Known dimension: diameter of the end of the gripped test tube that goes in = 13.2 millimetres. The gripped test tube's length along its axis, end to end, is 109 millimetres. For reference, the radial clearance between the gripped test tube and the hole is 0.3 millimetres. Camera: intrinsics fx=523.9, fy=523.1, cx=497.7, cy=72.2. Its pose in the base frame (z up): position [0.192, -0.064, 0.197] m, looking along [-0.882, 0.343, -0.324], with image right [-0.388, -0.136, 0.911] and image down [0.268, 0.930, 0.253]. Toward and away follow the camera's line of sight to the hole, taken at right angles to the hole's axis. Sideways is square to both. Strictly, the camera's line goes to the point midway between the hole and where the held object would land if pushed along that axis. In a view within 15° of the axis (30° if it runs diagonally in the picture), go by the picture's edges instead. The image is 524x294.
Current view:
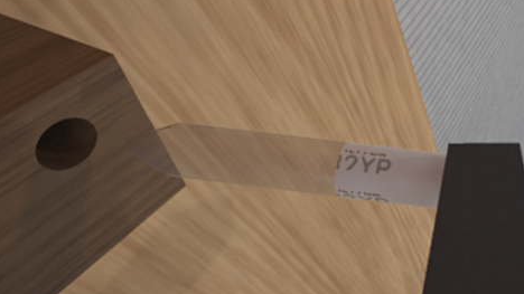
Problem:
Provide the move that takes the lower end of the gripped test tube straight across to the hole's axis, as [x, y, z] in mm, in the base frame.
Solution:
[5.4, 2.9, 0.0]

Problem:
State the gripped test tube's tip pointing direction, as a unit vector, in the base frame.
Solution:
[0.33, 0.04, -0.94]

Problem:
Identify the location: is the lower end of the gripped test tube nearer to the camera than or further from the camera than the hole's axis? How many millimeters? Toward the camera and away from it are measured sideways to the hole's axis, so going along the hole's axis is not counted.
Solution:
further, 1.6 mm

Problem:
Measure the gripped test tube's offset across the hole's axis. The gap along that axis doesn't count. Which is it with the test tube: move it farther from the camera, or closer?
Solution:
Move it closer to the camera, 1.6 mm.

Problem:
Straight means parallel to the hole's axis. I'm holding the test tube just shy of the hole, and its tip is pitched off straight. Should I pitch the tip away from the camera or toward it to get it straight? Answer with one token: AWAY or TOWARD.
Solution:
AWAY

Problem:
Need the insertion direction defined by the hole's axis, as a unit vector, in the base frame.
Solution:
[0.00, 0.00, -1.00]

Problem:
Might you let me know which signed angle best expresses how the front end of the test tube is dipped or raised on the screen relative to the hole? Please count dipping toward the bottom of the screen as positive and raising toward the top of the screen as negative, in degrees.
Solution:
+15°

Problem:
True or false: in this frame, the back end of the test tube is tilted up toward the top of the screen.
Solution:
True

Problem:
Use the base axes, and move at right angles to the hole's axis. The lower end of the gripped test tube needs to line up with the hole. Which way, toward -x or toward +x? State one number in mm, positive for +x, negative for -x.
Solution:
5.4
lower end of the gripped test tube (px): [129, 143]
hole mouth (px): [67, 144]
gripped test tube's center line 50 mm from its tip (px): [328, 167]
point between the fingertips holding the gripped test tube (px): [484, 166]
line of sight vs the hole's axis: 37°
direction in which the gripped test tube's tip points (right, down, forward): [-0.99, -0.11, 0.02]
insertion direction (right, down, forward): [-0.91, -0.25, 0.32]
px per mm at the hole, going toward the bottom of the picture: 4.5
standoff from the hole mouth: 15.2 mm
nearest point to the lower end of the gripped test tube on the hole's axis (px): [108, 162]
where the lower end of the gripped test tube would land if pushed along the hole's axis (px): [89, 125]
